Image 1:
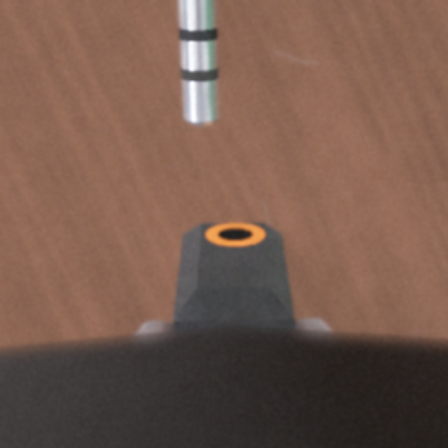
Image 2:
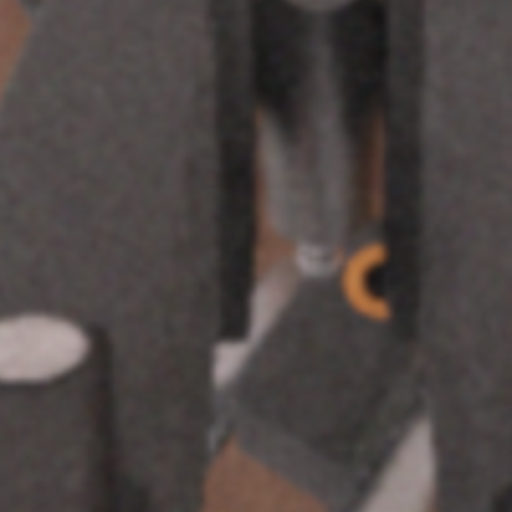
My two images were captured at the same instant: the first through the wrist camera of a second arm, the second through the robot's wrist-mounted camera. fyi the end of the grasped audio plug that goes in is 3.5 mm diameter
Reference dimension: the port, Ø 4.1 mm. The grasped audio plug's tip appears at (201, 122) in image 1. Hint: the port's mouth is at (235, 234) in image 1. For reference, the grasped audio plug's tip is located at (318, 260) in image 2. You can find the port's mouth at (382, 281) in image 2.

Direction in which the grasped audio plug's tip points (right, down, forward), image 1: [0.00, 0.85, 0.53]
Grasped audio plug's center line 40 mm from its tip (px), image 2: (319, 46)
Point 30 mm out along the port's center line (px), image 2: (392, 148)
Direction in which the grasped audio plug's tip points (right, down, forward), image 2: [0.05, 0.51, 0.86]
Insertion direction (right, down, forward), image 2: [0.05, 0.51, 0.86]
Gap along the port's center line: 14.1 mm
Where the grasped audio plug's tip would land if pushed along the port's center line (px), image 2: (319, 315)
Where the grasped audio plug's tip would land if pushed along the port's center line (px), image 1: (206, 255)
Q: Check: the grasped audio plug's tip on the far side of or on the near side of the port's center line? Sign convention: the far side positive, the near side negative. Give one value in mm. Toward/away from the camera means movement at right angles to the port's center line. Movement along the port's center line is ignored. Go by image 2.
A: -3.6
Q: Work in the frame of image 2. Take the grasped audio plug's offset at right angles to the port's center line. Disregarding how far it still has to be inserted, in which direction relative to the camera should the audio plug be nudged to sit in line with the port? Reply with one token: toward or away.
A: away
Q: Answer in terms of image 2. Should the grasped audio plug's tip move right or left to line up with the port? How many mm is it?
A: Right, 5.6 mm
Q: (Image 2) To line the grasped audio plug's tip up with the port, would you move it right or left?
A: Right
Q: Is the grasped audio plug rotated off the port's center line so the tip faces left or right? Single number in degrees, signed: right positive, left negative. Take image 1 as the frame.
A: 0
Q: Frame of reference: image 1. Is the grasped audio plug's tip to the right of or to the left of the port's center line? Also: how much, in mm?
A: Left, 3.3 mm
